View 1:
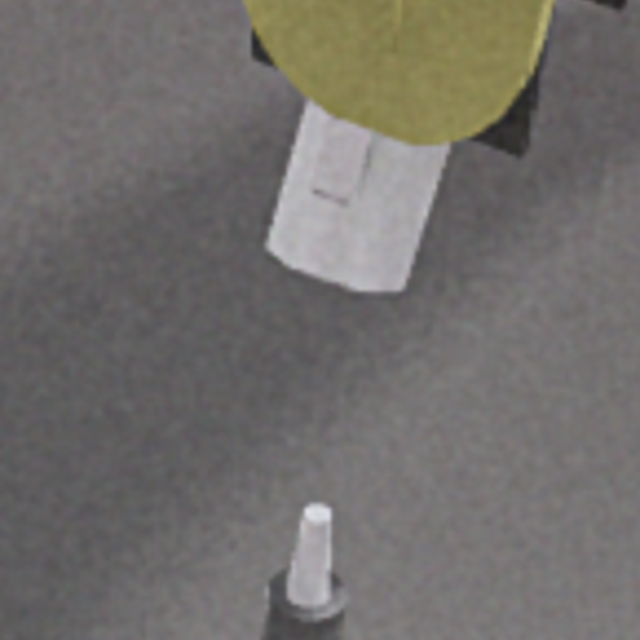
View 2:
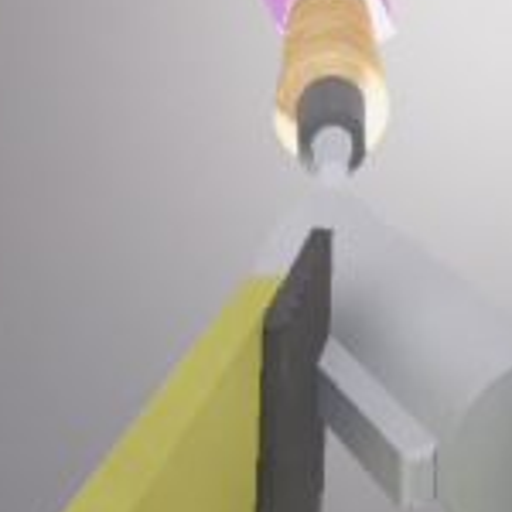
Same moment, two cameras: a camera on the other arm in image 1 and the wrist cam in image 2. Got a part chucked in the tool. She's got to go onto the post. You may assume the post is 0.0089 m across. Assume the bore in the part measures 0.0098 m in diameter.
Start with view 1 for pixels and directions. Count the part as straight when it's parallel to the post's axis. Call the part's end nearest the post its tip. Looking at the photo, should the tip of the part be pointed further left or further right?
It should be pointed further right.

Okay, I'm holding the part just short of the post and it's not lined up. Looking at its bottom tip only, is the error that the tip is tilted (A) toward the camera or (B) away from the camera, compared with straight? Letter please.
A

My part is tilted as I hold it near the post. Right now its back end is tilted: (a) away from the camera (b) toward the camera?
a

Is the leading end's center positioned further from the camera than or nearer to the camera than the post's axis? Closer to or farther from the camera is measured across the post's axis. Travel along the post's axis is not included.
Nearer

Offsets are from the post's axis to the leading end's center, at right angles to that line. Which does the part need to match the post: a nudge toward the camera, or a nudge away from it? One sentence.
It needs a nudge away from the camera.
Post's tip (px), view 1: (317, 513)
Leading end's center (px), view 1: (335, 268)
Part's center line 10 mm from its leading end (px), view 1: (369, 153)
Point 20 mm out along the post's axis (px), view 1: (338, 344)
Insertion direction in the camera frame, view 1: [-0.09, 0.69, 0.71]
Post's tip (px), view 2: (332, 173)
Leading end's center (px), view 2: (322, 263)
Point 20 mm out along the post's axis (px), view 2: (334, 239)
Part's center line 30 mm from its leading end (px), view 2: (498, 424)
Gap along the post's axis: 28 mm
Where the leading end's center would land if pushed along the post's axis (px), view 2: (322, 166)
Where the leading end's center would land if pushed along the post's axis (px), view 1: (305, 517)

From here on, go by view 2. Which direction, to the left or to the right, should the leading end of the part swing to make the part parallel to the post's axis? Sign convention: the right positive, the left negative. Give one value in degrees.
22.6
